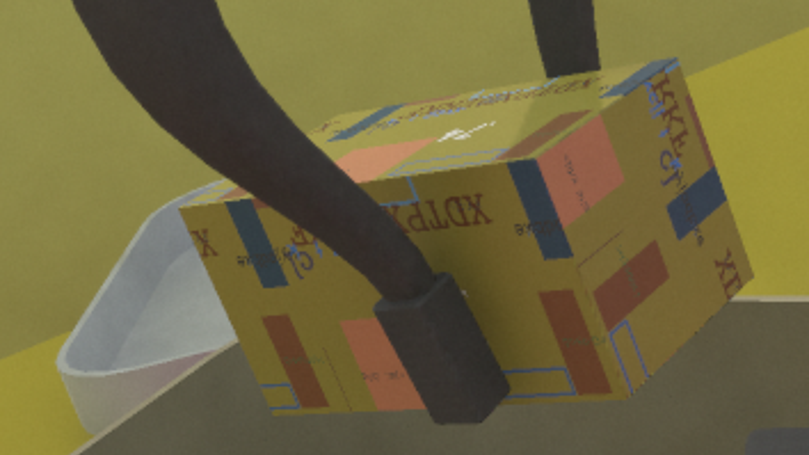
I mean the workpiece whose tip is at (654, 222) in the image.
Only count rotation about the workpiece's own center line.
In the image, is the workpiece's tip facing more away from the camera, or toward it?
toward
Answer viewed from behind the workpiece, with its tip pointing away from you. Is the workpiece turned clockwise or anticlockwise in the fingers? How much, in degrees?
anticlockwise, 7 degrees
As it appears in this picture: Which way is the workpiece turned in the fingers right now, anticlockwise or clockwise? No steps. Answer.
clockwise
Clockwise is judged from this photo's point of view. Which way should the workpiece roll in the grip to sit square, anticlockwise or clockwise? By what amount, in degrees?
anticlockwise, 7 degrees
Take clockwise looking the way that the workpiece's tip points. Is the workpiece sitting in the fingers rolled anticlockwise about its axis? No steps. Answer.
yes
